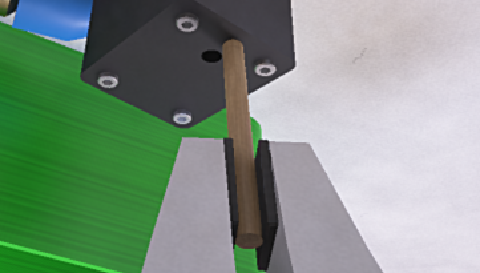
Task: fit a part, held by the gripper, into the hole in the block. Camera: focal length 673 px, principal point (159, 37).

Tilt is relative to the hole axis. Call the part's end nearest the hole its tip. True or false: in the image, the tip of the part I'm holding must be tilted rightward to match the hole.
True
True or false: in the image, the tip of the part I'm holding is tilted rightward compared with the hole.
False
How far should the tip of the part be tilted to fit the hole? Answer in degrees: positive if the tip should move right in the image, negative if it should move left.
+3°
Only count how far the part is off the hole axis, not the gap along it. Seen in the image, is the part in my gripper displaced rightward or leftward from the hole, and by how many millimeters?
Rightward, 4.4 mm
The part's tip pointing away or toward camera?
away
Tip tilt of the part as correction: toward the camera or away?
As correction, the tip should be tilted 12° toward the camera.
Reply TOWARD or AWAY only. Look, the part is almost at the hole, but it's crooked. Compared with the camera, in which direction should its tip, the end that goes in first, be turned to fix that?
TOWARD
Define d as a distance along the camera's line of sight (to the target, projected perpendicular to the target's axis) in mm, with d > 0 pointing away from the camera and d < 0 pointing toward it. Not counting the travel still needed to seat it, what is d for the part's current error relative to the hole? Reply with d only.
-4.0
